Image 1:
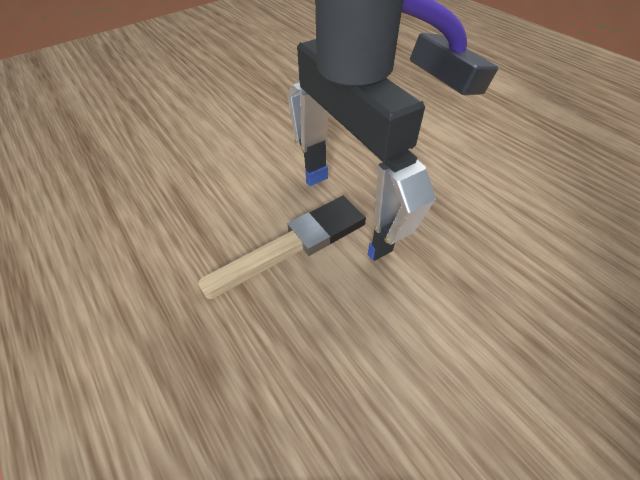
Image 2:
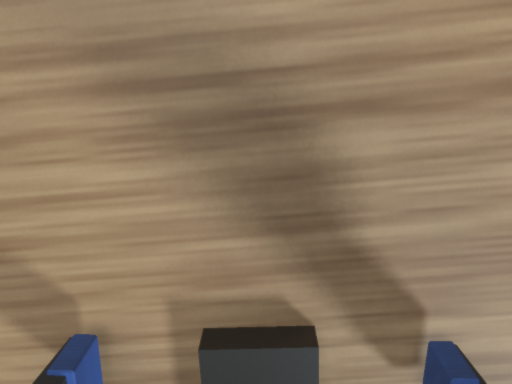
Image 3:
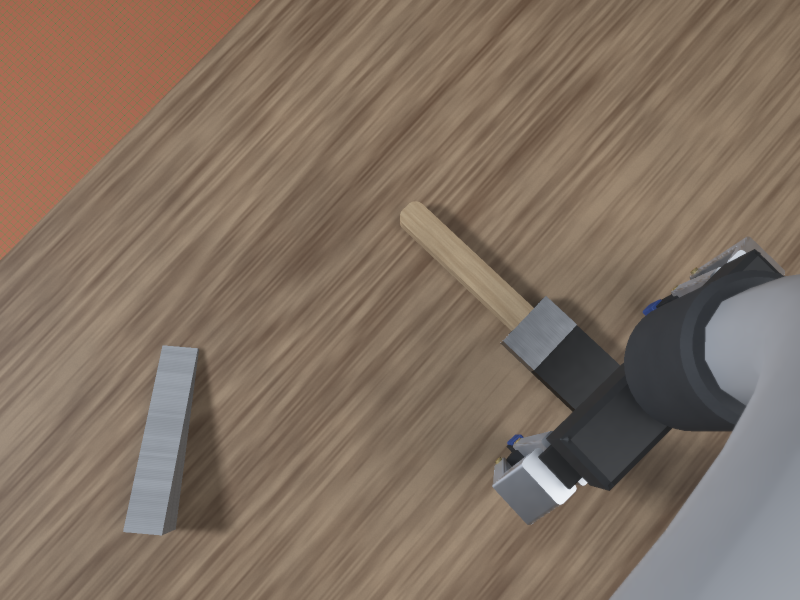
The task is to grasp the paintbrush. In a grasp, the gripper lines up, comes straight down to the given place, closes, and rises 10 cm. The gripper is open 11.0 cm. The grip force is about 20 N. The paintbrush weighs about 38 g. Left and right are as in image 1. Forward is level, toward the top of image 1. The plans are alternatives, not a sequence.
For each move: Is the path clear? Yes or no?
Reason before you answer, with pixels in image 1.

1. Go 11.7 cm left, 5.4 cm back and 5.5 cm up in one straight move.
Path of the gripper's tip: (346, 213) to (213, 219)
Height above the table: 0.8 cm to 6.3 cm
Nothing is in the way.
Answer: Yes

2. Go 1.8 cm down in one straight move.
Path of the gripper's tip: (346, 213) to (345, 224)
Height above the table: 0.8 cm to -1.0 cm
After 0.8 cm, a finger hits the table at (324, 180).
Answer: No

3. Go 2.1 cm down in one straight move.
Path of the gripper's tip: (346, 213) to (345, 225)
Height above the table: 0.8 cm to -1.3 cm
After 0.9 cm, a finger hits the table at (324, 180).
Answer: No
